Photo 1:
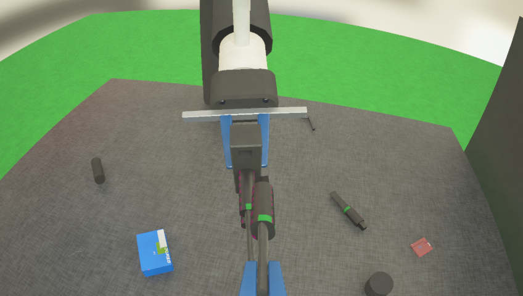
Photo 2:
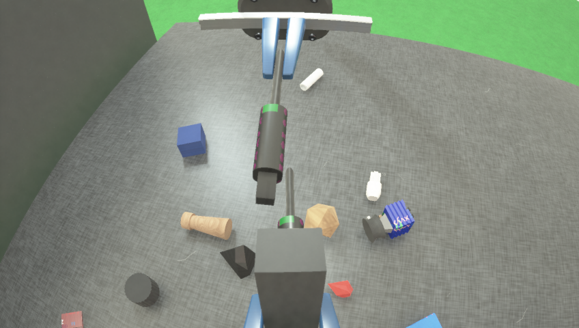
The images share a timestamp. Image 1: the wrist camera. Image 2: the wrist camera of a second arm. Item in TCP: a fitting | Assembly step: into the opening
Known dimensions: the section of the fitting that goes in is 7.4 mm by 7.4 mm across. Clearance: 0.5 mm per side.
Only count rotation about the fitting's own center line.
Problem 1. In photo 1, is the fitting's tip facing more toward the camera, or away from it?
Away
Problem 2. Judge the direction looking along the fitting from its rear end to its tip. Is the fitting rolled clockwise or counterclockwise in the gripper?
Counterclockwise
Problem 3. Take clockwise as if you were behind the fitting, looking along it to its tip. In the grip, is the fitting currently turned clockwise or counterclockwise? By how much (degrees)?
Counterclockwise, 6.8 deg
